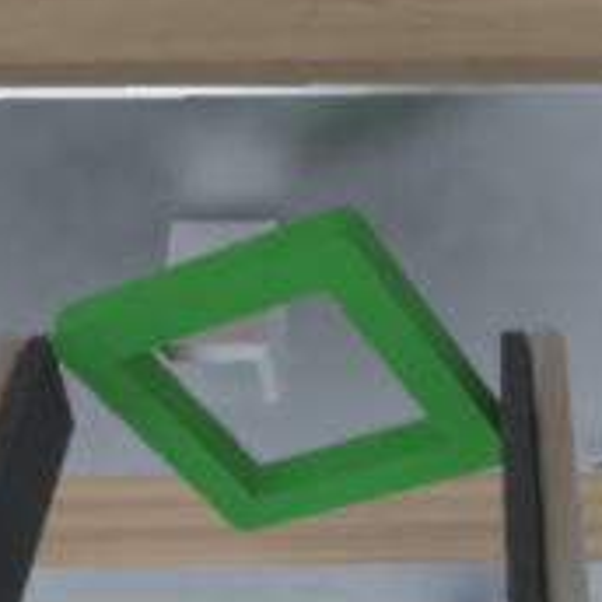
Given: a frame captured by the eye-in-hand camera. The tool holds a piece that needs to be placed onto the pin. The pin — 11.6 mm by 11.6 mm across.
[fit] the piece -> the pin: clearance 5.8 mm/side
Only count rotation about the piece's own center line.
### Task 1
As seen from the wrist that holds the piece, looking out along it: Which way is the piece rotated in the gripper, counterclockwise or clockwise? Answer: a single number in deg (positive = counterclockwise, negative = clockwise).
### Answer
27
